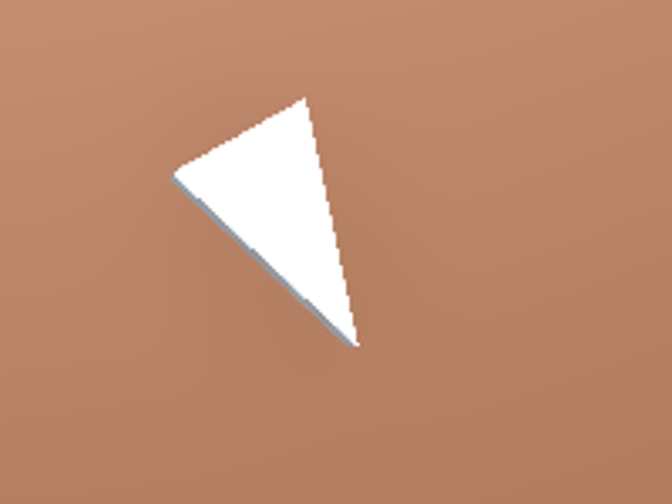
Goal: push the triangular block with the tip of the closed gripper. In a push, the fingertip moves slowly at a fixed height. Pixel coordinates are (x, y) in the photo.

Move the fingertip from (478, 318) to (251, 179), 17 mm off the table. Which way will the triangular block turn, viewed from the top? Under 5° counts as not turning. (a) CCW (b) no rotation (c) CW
b
